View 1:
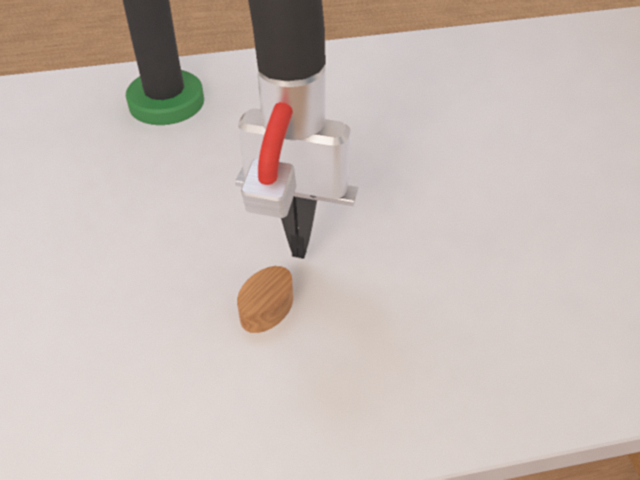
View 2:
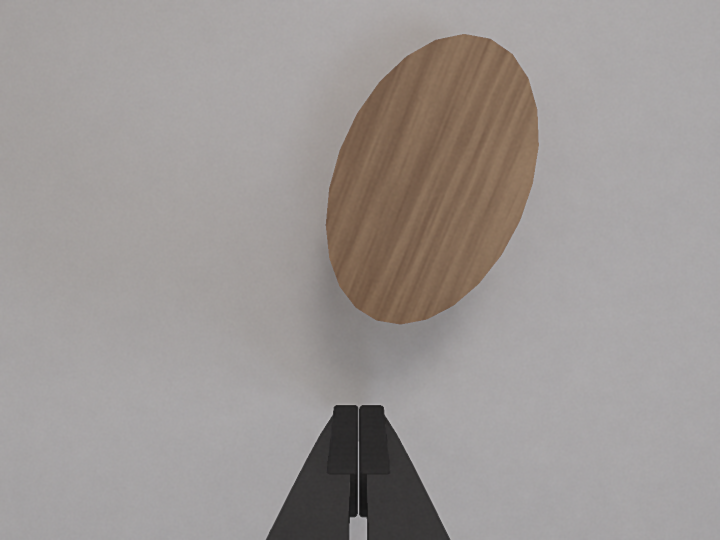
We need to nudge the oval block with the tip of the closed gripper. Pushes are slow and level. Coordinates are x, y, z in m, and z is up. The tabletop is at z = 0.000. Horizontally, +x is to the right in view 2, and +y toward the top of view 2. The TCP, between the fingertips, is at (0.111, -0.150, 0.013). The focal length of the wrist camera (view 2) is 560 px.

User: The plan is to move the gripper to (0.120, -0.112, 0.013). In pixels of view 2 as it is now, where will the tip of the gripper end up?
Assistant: (401, 264)

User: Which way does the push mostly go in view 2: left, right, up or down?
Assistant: up

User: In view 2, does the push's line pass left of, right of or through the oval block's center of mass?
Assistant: Through it

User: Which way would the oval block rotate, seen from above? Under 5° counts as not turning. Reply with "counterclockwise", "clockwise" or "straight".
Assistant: straight
